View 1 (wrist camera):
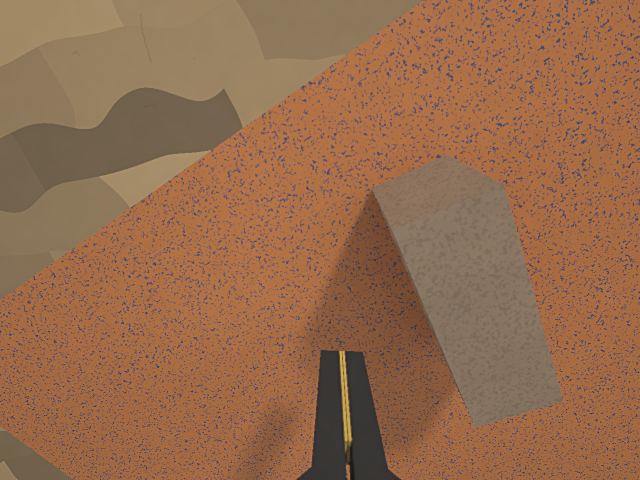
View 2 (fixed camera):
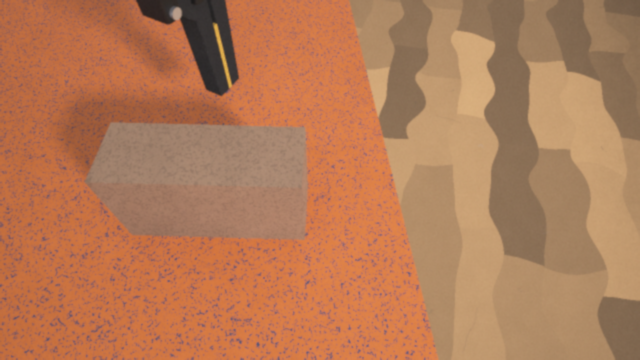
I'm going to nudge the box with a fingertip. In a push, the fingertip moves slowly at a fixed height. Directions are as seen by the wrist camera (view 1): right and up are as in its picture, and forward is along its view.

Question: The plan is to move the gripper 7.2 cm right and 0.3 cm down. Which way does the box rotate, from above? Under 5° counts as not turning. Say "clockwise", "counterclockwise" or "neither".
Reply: counterclockwise

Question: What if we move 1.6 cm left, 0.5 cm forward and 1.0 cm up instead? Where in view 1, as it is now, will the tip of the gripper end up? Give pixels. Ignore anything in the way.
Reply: (298, 331)

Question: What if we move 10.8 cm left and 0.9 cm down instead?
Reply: (48, 385)

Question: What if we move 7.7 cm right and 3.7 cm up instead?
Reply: (548, 262)

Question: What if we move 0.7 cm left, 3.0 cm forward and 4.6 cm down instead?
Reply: (321, 440)
